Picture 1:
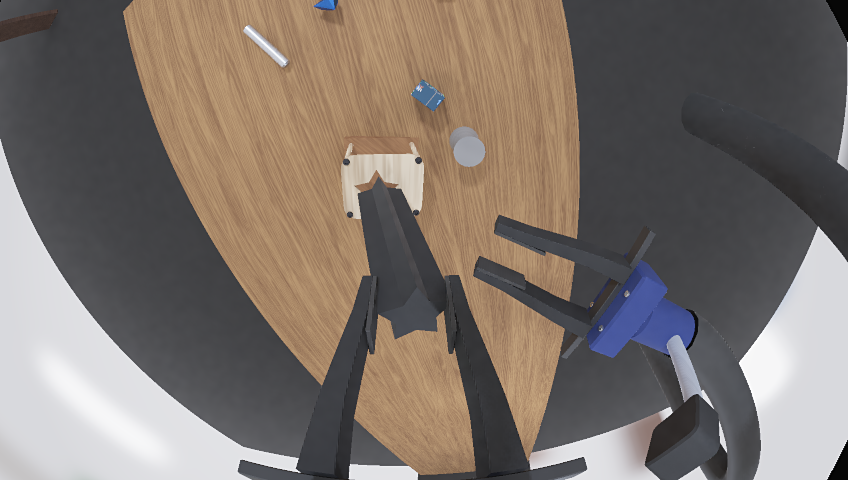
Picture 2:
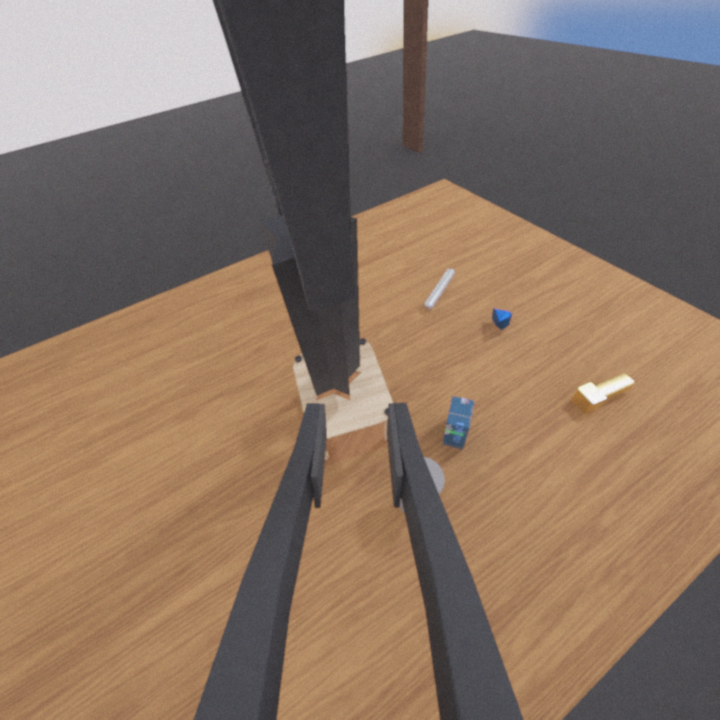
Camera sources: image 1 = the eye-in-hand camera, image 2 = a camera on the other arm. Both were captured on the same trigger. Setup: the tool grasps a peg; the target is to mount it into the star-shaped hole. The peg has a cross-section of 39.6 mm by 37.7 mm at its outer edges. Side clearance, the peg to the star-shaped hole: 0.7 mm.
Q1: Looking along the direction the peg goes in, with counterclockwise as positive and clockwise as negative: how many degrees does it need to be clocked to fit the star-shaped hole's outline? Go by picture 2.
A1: -2°
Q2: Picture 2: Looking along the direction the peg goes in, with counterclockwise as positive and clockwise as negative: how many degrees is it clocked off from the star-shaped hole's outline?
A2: 2°
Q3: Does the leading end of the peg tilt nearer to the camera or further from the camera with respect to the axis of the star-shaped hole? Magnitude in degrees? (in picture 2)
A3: further, 6 degrees
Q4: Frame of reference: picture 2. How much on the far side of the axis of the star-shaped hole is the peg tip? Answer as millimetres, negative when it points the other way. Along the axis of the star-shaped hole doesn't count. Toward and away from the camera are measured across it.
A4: -3
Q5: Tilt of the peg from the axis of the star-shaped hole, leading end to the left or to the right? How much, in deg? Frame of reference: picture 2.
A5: left, 1 degree
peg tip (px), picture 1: (379, 197)
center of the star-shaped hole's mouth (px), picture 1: (376, 191)
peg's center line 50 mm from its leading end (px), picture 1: (388, 225)
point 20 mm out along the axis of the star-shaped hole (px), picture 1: (377, 201)
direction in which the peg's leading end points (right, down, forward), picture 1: [-0.22, -0.55, 0.81]
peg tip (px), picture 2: (333, 374)
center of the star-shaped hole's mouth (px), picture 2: (334, 379)
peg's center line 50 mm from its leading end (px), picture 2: (327, 342)
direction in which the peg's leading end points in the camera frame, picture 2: [0.01, 0.43, 0.90]
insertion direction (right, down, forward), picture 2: [0.04, 0.52, 0.85]
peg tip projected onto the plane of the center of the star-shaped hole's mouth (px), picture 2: (335, 382)
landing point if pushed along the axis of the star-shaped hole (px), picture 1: (379, 191)
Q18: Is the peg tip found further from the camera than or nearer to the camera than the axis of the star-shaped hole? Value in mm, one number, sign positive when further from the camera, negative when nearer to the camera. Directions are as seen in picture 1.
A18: 0
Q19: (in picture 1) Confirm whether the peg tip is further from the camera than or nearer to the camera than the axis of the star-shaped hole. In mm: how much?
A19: 0 mm
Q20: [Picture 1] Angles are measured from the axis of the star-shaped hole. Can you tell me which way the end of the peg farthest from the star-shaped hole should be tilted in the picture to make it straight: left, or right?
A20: Left
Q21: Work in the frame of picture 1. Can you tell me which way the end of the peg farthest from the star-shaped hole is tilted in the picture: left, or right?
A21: Right
